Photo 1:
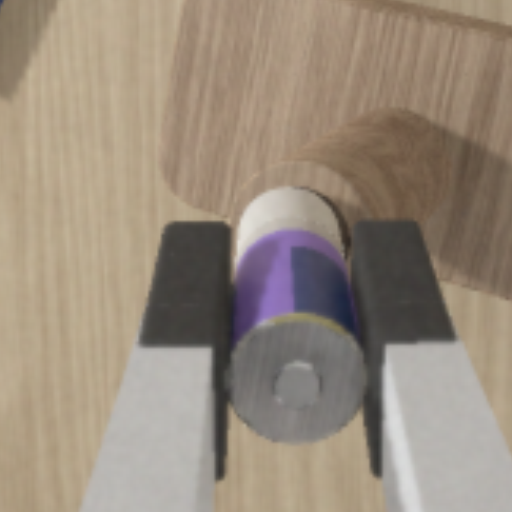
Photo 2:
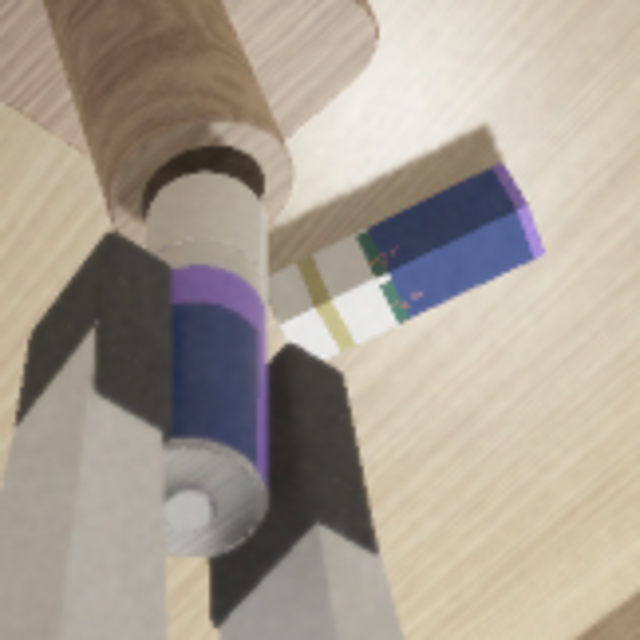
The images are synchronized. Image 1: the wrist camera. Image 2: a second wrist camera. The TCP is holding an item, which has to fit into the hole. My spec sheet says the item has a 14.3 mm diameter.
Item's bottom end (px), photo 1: x=288, y=235
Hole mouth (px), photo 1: x=300, y=238
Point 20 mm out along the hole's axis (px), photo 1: x=247, y=278
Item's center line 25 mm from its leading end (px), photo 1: x=292, y=295
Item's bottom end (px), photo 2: x=206, y=224
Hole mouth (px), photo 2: x=203, y=195
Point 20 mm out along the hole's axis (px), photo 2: x=248, y=315
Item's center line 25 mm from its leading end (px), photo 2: x=198, y=345
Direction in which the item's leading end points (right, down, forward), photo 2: [0.05, -0.59, 0.81]
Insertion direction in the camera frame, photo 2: [-0.23, -0.74, 0.63]
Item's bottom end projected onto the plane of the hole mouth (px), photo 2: x=199, y=205
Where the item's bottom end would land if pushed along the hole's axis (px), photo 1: x=297, y=228
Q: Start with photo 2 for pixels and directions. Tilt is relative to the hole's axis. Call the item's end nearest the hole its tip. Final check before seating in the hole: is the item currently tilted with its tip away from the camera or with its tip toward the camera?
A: It is tilted with its tip 17.7° away from the camera.
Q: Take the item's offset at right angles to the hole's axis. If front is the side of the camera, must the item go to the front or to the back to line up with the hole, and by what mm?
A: To the front, 1.2 mm.
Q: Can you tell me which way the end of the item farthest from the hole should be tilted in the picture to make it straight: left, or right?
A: Right
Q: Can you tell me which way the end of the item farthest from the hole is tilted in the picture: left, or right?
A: Left
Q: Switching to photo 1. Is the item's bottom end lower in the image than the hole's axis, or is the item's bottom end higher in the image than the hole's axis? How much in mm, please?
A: 1.4 mm higher
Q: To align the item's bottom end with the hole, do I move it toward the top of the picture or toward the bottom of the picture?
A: Down
